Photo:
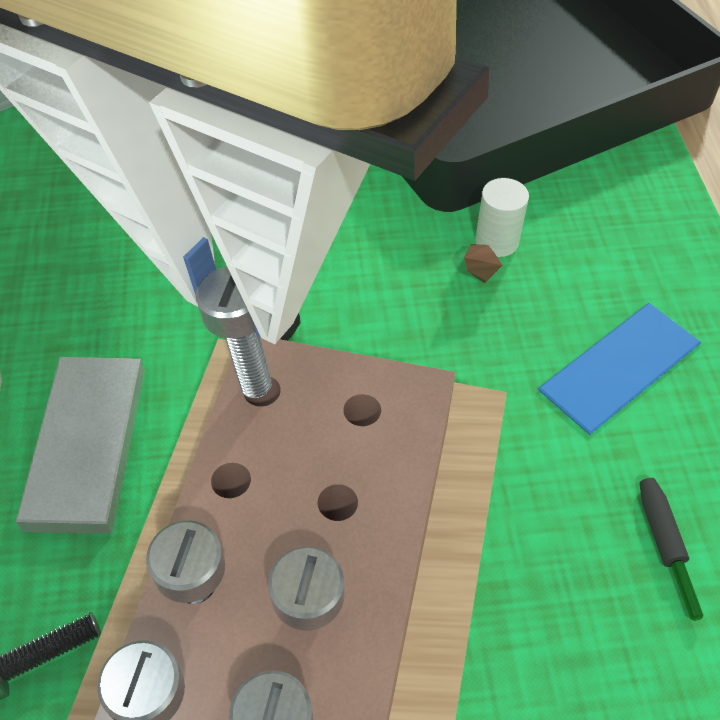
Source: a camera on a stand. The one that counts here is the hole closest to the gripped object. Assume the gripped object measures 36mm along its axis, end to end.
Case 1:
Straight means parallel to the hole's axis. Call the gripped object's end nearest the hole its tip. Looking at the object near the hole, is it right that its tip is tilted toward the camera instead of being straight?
Yes
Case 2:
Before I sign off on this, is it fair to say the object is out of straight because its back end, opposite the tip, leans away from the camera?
Yes
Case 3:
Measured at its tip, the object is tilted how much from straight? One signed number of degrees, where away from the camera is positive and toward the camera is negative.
-3°
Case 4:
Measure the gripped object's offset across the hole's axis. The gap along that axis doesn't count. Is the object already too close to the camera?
No
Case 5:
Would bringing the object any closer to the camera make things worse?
No
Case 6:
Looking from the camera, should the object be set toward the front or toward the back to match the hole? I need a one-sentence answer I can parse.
It should be set toward the front.
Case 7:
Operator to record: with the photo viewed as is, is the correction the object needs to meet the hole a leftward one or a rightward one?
Rightward
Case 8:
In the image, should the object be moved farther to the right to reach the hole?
Yes
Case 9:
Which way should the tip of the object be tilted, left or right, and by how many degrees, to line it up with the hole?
Left, 4 degrees
